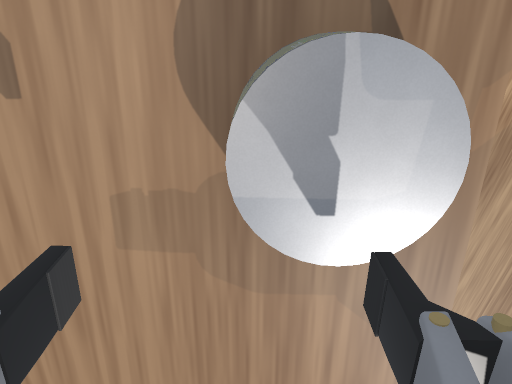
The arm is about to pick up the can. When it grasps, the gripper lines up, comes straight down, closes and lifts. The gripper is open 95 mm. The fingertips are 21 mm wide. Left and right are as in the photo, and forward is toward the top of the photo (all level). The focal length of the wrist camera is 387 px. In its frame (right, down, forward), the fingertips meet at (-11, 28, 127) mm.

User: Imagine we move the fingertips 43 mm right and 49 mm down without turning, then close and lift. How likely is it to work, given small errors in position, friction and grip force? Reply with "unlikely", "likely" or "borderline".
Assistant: borderline
